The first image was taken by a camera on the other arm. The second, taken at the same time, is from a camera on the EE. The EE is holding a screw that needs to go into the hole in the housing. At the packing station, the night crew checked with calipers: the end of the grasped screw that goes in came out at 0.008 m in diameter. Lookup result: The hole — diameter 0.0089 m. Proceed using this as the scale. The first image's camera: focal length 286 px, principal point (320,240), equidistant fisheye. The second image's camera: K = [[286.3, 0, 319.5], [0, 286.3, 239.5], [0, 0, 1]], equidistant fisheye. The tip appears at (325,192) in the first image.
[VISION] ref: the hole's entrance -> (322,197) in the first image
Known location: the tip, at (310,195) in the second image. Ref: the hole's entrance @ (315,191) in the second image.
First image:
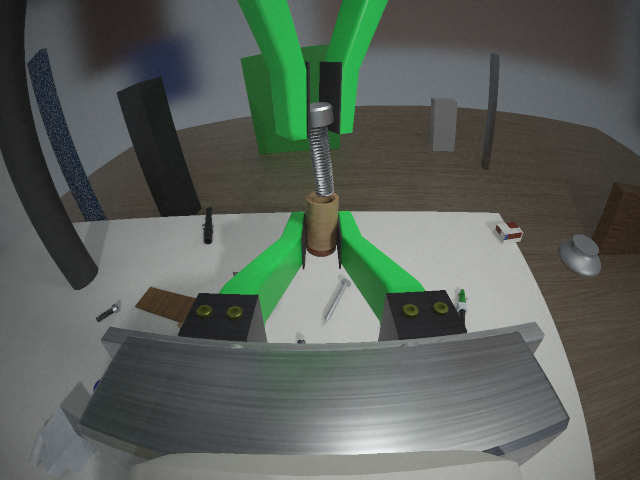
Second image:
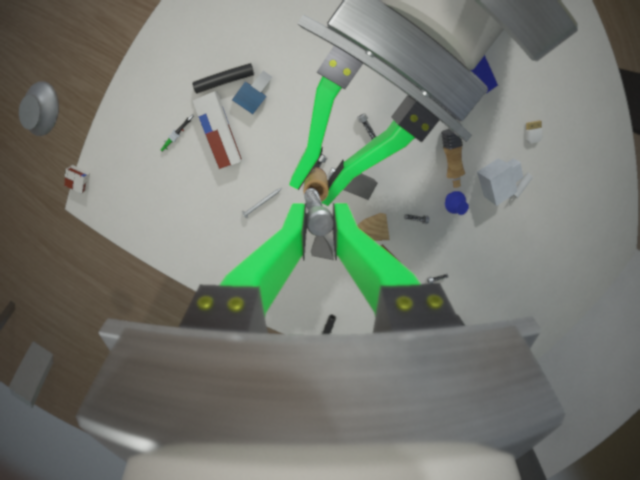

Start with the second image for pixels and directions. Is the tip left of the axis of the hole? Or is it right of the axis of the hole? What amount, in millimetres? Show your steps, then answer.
Tip at (310,195), hole at (315,191)
Gap along the axis ≈ 0.9 mm
Pushed straight in, it lands at (310,194)
Its miss has a component of 4.7 px left
Scale that way ≈ 1.81 px/mm
Offset = 4.7 / 1.81 = 2.6 mm
Final answer: Left, 2.6 mm
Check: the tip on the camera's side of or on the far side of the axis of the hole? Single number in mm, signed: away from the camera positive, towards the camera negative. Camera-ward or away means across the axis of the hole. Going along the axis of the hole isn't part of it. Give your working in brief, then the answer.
The second image: tip at (310,195), hole at (315,191)
The first image: tip at (325,192), hole at (322,197)
Let g be the gap along the axis, d the offset away from the second image's camera, and s the offset to the right in the second image
s ≈ -2.6 mm
In the second image it looks 2.2 mm out along the axis: 0.34 g + 0.94 d + 0.02 s = 2.2
In the first image it looks 2.2 mm out along the axis: 0.89 g + 0.39 d - 0.22 s = 2.2
Solving: g = 0.9 mm, d = 2.1 mm
Final answer: 2.1
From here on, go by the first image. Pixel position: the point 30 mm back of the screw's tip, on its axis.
(317,124)
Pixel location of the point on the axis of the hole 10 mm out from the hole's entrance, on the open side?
(322,175)
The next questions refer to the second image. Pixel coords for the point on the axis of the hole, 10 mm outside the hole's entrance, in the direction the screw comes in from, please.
(315,197)
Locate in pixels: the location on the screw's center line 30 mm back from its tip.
(318,217)
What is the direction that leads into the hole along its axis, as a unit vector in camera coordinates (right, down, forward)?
[0.00, -0.49, 0.87]
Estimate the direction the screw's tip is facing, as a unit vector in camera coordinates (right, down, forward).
[-0.15, -0.48, 0.86]
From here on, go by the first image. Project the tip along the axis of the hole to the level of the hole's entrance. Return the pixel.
(325,194)
